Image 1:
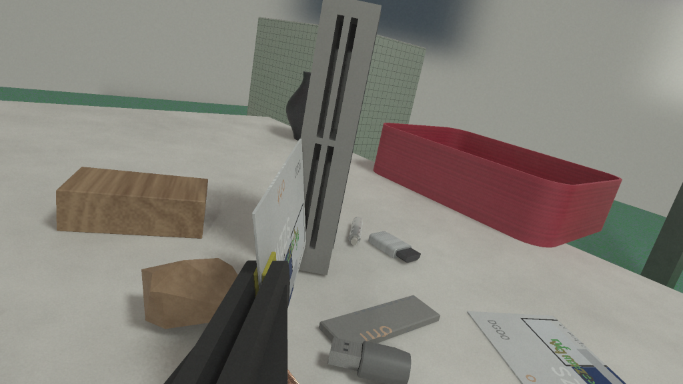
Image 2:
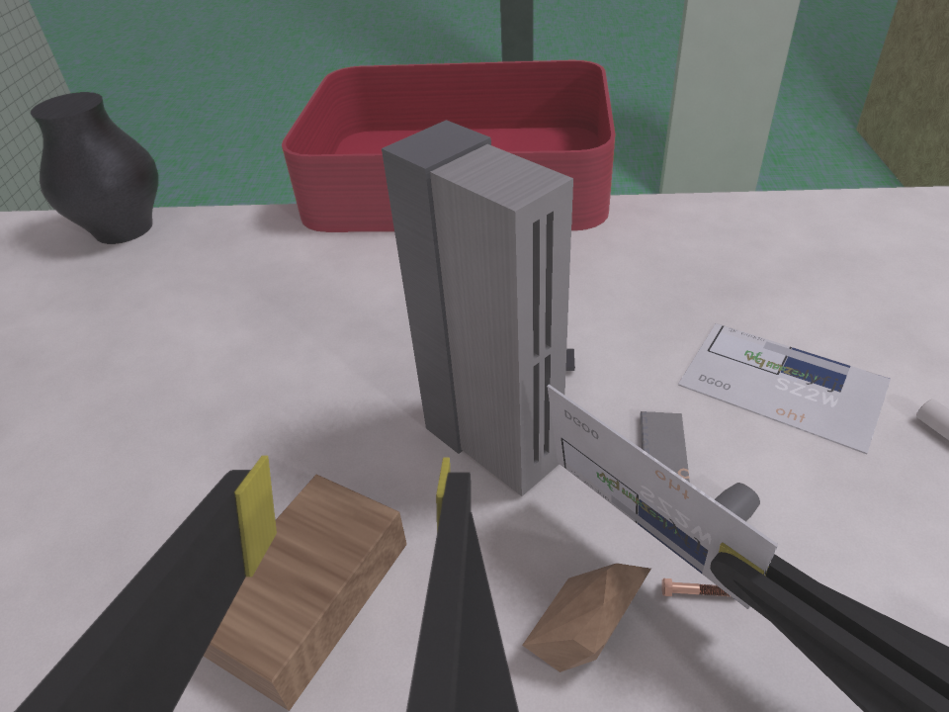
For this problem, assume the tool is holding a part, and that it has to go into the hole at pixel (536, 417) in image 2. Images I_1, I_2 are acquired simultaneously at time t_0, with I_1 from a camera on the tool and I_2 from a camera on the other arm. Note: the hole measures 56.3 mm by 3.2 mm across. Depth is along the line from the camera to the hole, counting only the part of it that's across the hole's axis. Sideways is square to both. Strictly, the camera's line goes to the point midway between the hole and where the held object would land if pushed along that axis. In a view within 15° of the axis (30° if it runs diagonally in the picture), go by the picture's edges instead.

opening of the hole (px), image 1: (308, 197)
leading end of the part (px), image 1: (303, 193)
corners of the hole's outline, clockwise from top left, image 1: (315, 143), (321, 144), (303, 247), (297, 246)
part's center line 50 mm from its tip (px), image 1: (284, 241)
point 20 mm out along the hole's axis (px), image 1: (304, 210)
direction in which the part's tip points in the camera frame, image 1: [0.04, -0.35, 0.94]
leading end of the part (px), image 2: (553, 426)
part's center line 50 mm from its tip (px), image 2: (664, 508)
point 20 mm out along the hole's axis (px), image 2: (576, 444)
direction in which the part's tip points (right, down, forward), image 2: [-0.69, -0.50, 0.53]
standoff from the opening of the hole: 0.0109 m
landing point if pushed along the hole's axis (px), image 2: (531, 411)
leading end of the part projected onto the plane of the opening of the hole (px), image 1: (305, 187)

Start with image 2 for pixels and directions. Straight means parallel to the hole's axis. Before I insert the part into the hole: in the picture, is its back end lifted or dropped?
Dropped

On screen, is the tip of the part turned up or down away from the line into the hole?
up

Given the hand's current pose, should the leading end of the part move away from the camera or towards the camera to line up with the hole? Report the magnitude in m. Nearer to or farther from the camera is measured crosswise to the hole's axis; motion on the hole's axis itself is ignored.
away, 0.0056 m

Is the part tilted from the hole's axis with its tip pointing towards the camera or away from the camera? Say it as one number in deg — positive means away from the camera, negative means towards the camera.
-2

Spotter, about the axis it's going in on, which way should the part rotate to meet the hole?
Clockwise

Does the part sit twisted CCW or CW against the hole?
It sits twisted 11° CCW.

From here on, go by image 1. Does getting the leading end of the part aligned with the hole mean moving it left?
no

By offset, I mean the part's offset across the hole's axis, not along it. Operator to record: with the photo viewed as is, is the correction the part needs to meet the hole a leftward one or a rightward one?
Rightward
